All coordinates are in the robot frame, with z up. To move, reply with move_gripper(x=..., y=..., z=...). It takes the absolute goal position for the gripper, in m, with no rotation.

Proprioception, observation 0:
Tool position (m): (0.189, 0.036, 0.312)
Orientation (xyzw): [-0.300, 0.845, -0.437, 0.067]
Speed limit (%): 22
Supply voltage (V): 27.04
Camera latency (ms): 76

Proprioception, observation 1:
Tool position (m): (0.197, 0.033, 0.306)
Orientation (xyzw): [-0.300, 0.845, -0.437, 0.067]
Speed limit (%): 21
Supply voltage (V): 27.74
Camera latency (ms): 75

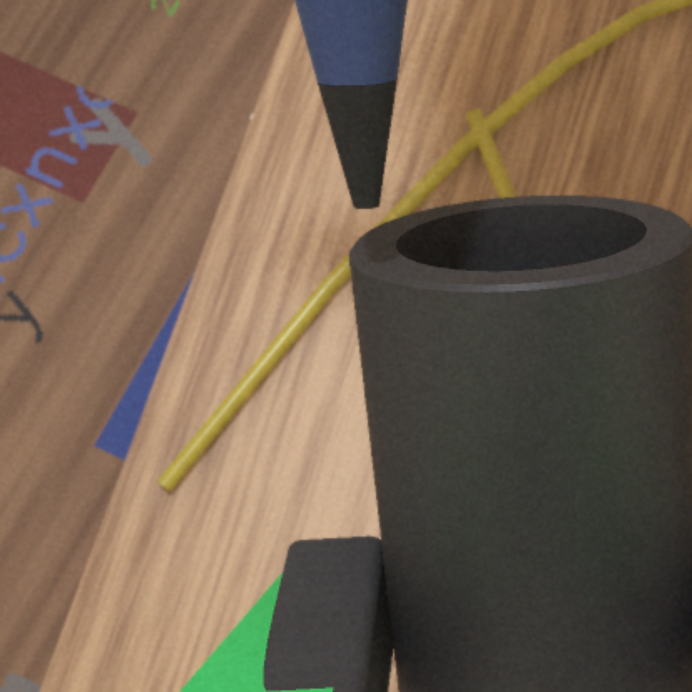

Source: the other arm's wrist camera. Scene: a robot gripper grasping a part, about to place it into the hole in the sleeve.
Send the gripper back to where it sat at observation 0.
move_gripper(x=0.189, y=0.036, z=0.312)
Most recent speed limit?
21%
